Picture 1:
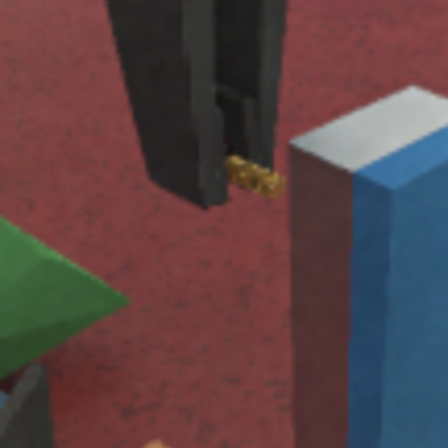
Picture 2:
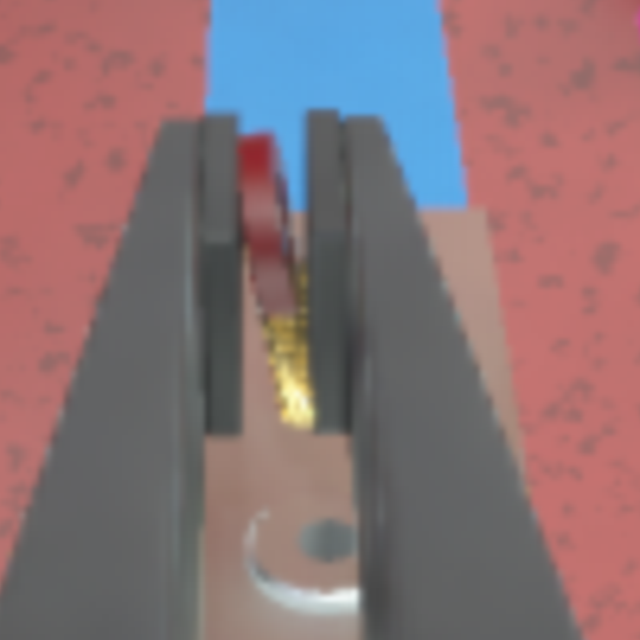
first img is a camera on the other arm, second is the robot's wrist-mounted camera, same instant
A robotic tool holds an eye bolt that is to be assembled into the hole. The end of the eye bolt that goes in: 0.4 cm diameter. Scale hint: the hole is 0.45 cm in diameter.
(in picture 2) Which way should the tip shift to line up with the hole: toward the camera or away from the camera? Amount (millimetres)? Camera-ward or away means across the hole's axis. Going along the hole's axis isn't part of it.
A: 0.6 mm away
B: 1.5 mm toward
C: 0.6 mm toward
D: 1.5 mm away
B

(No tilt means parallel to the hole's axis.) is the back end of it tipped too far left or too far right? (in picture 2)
left

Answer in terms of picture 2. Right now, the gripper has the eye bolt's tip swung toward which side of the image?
Right

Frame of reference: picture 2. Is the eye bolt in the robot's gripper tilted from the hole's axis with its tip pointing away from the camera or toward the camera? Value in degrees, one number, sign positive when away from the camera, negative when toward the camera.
3.8
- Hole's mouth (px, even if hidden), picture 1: (335, 202)
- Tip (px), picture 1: (279, 188)
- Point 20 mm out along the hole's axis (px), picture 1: (246, 158)
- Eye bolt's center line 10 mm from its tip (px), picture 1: (230, 167)
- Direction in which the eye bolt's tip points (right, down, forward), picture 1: [0.84, 0.35, -0.42]
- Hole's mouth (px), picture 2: (328, 540)
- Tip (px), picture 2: (308, 408)
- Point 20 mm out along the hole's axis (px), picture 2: (327, 316)
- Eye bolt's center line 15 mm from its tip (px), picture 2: (272, 242)
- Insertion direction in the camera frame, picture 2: [0.00, 0.86, 0.51]
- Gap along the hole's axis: 11.0 mm
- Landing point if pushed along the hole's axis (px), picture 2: (309, 526)
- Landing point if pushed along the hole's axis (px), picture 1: (328, 214)

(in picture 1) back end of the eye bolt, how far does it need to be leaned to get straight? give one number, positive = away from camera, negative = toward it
+9.0°

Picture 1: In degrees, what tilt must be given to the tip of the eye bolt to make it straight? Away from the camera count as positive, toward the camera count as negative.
-9.0°
